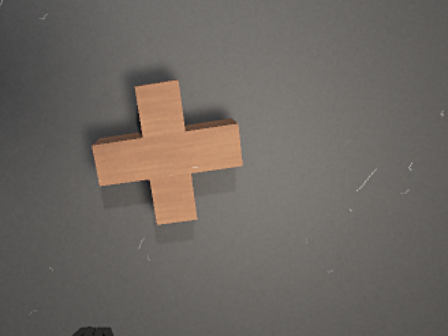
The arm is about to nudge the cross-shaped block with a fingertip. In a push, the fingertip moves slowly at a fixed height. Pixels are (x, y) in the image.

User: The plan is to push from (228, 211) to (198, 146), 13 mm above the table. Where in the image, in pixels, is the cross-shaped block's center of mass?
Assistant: (167, 151)

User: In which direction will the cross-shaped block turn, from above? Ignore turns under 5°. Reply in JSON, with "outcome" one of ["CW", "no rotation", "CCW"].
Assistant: {"outcome": "CCW"}
